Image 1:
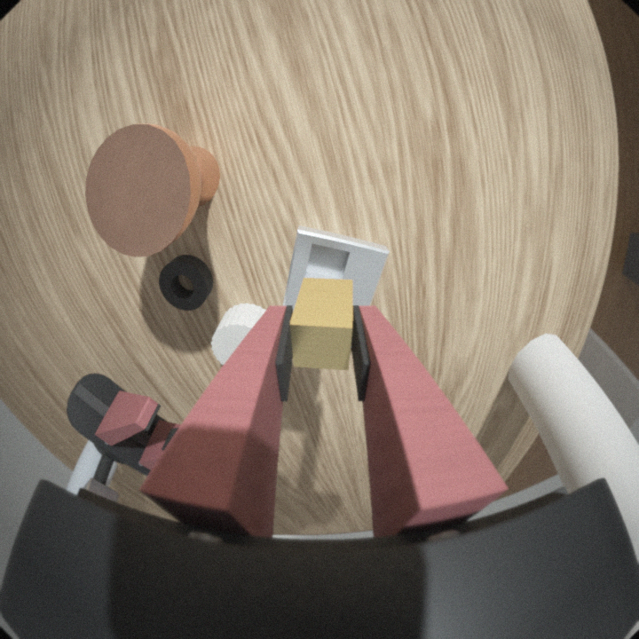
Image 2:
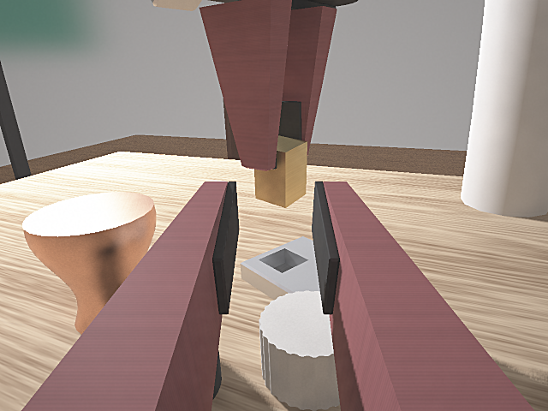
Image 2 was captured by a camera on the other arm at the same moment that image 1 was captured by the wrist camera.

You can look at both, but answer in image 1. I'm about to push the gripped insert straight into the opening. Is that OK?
No. Swing the gripped insert's back end 6 degrees right and 5 degrees towards the camera, pivoting on its tip. Turn it 13 degrees clockwise, as seen from its back end. Then slide it straight in.

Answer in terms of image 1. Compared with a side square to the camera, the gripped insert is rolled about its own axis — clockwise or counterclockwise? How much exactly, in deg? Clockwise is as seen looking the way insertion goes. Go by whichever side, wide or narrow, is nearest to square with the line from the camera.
Counterclockwise, 6 degrees
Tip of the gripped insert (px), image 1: (327,299)
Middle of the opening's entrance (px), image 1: (326,265)
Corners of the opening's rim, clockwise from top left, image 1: (312,243), (350,252), (340,285), (304,278)
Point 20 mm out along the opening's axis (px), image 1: (327,278)
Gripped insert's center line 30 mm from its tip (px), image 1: (321,342)
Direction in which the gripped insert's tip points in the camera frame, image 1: [0.10, -0.63, 0.77]
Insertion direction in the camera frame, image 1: [0.00, -0.55, 0.83]
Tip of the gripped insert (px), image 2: (281,196)
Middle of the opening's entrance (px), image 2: (283,259)
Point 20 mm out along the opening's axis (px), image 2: (282,232)
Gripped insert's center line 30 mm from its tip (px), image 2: (280,149)
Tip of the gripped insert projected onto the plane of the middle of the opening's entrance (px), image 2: (282,259)
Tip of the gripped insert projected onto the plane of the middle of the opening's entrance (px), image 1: (326,264)
